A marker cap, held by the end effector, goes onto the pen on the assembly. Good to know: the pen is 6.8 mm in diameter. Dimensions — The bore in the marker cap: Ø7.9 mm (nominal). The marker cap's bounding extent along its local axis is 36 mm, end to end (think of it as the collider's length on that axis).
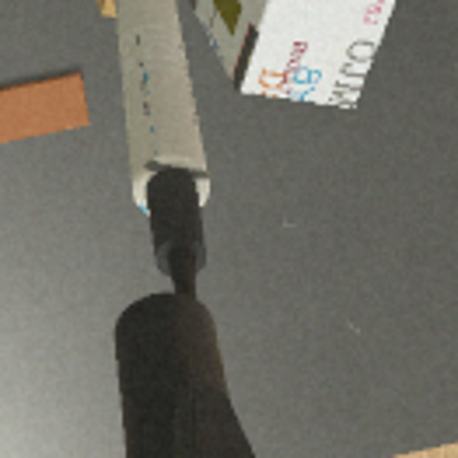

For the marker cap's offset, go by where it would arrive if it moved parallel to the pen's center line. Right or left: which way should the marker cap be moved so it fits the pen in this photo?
right
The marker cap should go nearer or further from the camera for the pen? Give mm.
Further, 3.4 mm.
